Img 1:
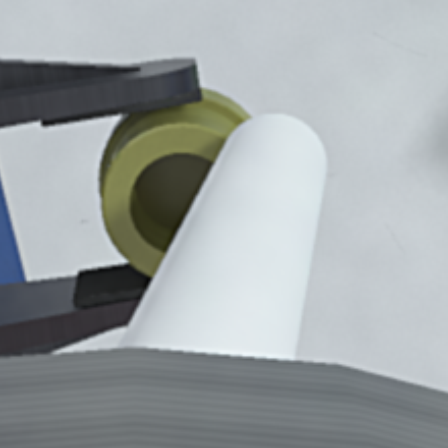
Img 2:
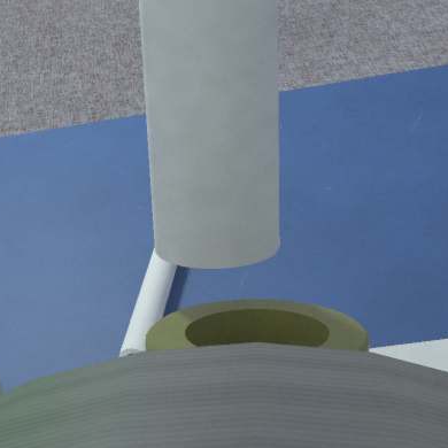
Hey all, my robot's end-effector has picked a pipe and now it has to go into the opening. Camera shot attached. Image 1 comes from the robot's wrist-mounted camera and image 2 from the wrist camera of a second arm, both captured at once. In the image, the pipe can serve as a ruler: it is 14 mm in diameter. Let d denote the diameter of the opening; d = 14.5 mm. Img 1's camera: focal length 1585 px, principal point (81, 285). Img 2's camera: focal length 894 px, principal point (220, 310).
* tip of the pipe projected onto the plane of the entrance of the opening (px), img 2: (217, 293)
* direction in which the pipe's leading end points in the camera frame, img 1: [0.18, -0.26, 0.95]
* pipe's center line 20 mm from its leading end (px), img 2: (210, 63)
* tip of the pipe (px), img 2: (217, 246)
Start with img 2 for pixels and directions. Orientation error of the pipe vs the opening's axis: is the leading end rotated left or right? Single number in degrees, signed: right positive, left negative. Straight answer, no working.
+1
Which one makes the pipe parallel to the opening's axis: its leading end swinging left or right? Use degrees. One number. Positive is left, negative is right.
+1
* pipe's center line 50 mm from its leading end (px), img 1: (241, 259)
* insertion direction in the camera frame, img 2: [0.01, 0.95, 0.31]
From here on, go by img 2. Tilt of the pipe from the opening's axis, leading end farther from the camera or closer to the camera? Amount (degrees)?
farther, 5 degrees
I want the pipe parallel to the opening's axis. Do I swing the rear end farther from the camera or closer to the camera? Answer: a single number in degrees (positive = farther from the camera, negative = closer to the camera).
+5
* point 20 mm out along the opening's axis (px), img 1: (177, 239)
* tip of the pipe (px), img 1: (273, 166)
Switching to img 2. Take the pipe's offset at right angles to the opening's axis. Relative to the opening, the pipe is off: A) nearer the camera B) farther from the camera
B
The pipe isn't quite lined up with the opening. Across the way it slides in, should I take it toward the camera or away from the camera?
toward
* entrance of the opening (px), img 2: (257, 331)
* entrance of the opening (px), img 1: (181, 204)
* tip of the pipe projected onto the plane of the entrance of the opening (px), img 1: (272, 158)
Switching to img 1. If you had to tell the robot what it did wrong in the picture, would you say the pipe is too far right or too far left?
I'd say it's too far right.
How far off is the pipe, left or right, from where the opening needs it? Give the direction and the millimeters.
12.1 mm right
